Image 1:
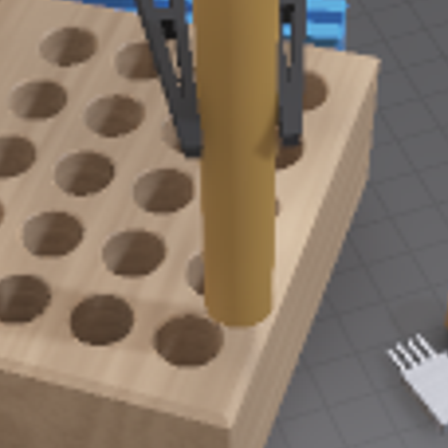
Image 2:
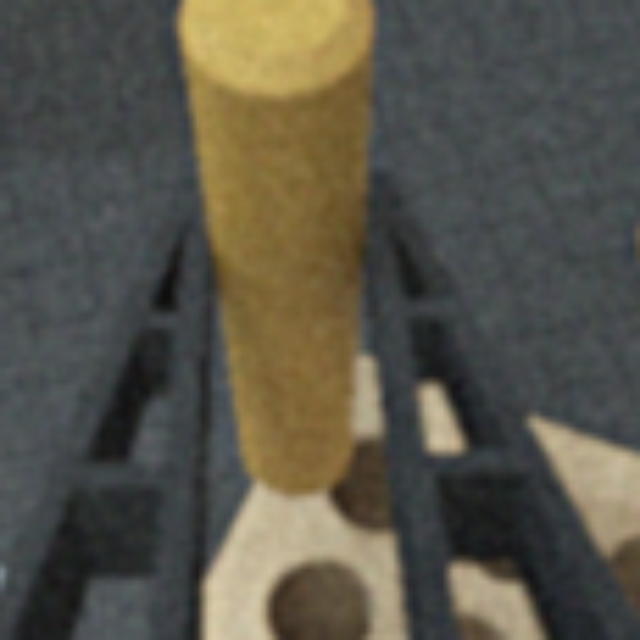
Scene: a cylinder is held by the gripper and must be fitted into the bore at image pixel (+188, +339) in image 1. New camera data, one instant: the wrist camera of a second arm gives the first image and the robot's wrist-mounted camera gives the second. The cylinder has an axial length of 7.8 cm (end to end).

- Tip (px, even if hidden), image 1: [239, 309]
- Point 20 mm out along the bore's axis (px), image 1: [184, 269]
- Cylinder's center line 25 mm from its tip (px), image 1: [238, 209]
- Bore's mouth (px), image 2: [378, 481]
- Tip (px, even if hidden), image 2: [297, 452]
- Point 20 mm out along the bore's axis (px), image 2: [386, 408]
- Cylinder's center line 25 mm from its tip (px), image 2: [293, 360]
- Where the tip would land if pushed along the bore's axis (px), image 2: [298, 479]
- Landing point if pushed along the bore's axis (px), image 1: [239, 336]

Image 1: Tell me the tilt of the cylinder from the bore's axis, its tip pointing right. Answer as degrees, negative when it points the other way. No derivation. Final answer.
0

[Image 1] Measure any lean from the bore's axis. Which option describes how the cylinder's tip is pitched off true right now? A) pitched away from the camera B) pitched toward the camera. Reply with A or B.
B

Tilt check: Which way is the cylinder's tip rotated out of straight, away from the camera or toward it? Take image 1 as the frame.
The tip is rotated 3° toward the camera.

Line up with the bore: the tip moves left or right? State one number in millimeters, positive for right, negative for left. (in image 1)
-9.9

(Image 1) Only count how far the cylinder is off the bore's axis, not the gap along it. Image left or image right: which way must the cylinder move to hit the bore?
Image left

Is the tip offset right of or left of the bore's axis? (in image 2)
Left
